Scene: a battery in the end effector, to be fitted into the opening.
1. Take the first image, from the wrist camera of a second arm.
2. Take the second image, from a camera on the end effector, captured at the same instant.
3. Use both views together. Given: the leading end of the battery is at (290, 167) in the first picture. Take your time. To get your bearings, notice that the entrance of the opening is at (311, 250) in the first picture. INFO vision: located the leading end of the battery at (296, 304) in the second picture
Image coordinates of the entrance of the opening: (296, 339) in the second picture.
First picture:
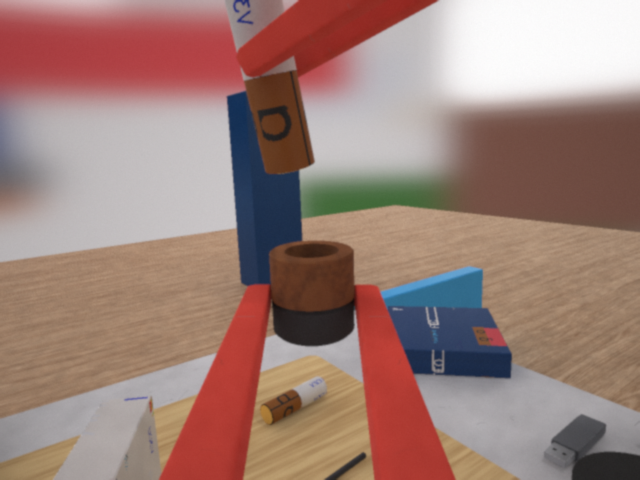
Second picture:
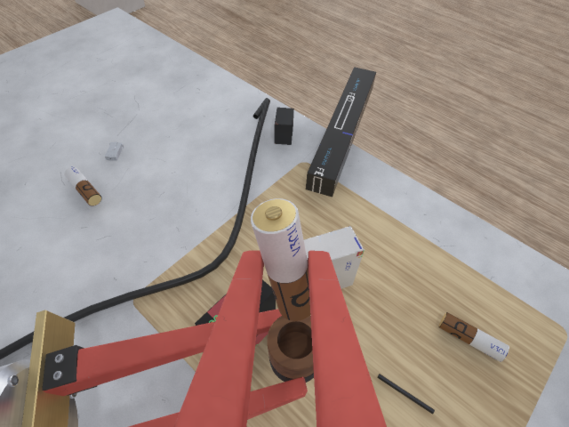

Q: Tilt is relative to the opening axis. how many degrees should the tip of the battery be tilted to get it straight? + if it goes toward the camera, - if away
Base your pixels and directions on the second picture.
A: -8°

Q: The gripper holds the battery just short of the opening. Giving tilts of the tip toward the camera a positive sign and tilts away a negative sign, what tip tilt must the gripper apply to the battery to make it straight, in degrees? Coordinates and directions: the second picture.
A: -8°

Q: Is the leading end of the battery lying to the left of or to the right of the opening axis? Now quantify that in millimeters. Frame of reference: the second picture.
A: Left, 0.2 mm

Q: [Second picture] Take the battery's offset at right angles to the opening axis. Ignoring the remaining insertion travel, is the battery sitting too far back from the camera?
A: Yes.

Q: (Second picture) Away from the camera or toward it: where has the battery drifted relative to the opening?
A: Away from it

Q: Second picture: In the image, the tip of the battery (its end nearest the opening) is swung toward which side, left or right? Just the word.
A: right
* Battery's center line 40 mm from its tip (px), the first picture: (256, 14)
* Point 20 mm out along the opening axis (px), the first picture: (309, 182)
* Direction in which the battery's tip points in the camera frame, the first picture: [0.19, 0.92, 0.34]
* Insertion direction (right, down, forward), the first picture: [0.03, 0.97, 0.24]
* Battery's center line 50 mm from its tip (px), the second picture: (274, 214)
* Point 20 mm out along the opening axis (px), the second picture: (296, 322)
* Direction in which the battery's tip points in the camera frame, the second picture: [0.16, 0.69, 0.71]
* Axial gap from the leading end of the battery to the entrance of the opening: 24.1 mm
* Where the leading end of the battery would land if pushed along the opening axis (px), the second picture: (296, 327)
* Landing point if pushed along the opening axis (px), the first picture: (294, 249)

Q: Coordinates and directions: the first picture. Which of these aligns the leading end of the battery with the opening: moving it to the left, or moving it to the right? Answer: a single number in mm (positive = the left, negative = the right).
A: -5.1

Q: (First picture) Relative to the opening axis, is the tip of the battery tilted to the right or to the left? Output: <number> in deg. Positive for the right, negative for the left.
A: 10

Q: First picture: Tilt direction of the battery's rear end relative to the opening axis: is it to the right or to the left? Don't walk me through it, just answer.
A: Left
